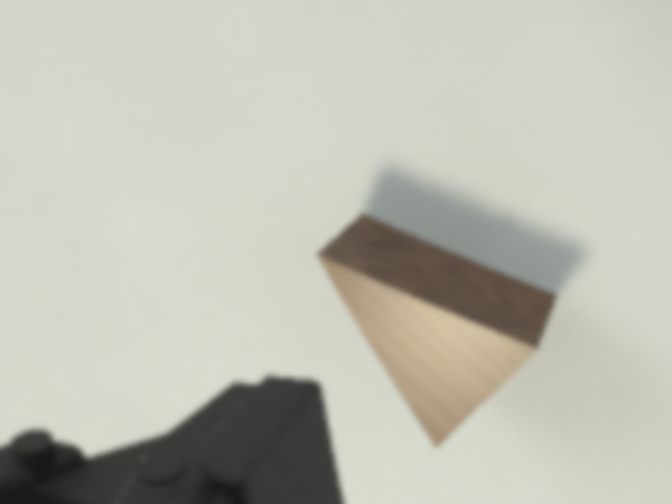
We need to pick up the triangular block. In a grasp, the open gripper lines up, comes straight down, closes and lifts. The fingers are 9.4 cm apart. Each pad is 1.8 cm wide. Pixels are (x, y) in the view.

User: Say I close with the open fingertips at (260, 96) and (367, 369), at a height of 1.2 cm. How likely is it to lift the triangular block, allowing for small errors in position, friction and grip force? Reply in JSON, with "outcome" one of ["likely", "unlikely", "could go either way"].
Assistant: {"outcome": "unlikely"}
